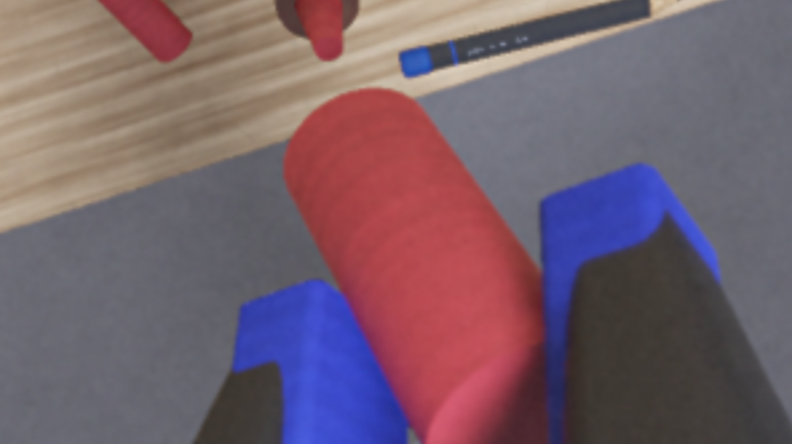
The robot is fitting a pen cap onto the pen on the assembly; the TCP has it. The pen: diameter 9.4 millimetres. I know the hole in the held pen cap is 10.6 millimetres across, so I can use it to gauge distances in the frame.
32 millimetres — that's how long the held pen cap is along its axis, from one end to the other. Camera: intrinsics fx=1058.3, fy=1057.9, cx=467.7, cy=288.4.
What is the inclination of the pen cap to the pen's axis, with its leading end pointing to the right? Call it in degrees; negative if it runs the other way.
-12
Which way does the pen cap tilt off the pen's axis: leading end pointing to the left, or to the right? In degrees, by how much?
12° left
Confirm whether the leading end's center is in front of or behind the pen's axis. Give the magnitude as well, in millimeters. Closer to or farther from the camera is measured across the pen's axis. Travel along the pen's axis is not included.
2 mm behind
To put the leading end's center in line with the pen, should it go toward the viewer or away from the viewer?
Toward
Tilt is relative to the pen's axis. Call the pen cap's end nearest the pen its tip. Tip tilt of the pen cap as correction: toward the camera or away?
As correction, the tip should be tilted 2° toward the camera.
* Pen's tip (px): (329, 49)
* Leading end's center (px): (358, 154)
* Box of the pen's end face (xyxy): [314, 36, 343, 61]
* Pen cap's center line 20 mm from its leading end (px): (448, 300)
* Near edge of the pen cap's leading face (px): (343, 90)
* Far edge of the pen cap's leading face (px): (372, 211)
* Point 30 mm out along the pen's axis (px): (382, 274)
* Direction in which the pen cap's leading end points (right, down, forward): [-0.41, -0.64, 0.65]
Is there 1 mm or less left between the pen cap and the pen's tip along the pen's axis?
No
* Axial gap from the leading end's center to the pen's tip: 13 mm
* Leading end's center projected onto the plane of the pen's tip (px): (337, 68)
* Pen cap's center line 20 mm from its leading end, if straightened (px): (399, 322)
